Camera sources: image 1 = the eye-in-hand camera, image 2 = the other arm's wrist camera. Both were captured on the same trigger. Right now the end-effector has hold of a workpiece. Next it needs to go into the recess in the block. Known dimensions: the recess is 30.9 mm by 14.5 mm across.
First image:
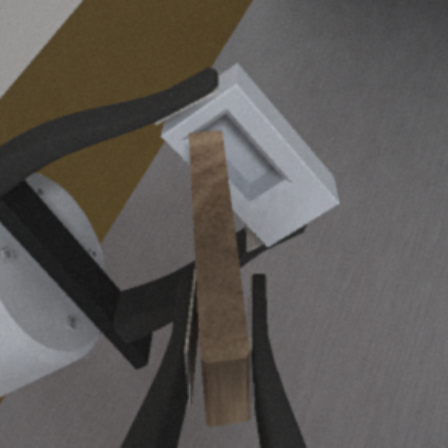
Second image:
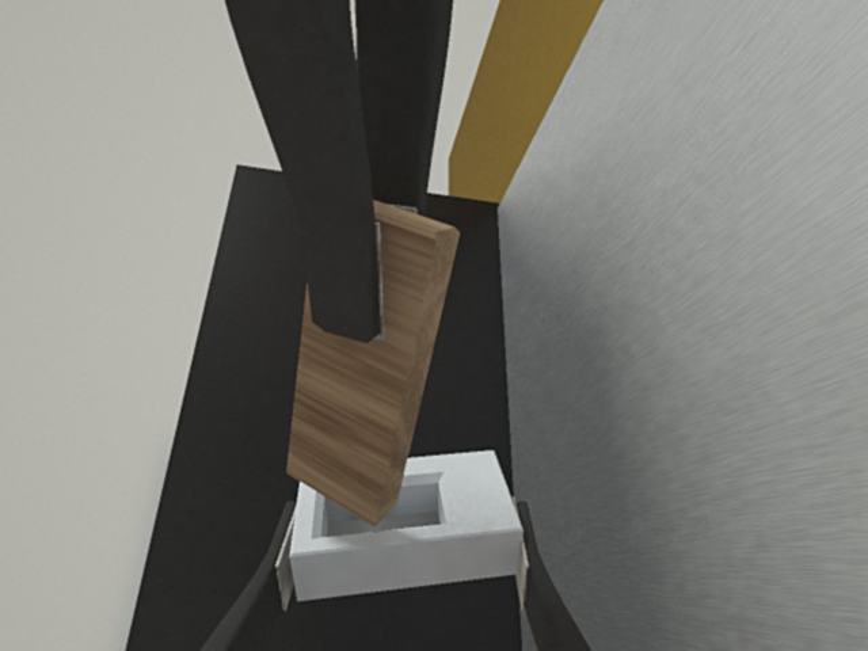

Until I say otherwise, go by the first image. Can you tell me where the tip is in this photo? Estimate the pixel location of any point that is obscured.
(207, 163)
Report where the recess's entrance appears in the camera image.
(238, 162)
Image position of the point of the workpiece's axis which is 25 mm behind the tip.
(213, 228)
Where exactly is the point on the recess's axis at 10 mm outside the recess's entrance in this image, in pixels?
(237, 181)
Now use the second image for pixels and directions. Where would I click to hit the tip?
(341, 490)
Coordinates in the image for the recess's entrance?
(383, 502)
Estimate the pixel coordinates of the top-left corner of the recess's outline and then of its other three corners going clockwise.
(323, 488), (438, 477), (446, 518), (320, 531)
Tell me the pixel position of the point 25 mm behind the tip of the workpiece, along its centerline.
(355, 405)
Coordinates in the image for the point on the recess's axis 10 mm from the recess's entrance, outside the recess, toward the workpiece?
(381, 472)
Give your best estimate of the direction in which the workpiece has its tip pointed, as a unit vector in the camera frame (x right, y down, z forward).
[-0.20, 0.89, 0.41]
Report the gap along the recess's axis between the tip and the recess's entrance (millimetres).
8.9
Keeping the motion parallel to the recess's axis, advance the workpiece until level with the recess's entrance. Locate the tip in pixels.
(343, 517)
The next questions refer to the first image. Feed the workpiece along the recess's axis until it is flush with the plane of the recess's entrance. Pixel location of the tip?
(209, 147)
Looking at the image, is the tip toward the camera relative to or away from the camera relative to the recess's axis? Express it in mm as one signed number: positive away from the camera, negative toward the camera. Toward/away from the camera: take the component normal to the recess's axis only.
-4.9
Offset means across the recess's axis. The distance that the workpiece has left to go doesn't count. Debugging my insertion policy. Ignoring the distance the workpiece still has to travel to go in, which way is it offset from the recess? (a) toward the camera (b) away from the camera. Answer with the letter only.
a
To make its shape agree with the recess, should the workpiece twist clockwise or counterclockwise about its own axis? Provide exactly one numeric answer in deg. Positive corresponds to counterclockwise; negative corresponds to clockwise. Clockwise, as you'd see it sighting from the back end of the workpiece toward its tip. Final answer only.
37
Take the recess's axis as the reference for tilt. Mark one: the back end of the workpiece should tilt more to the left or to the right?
left
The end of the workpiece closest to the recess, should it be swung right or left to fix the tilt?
It should be swung right.
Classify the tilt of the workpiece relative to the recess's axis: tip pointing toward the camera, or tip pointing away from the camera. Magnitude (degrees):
9 deg toward
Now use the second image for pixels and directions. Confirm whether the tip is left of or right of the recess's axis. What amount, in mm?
10.1 mm left
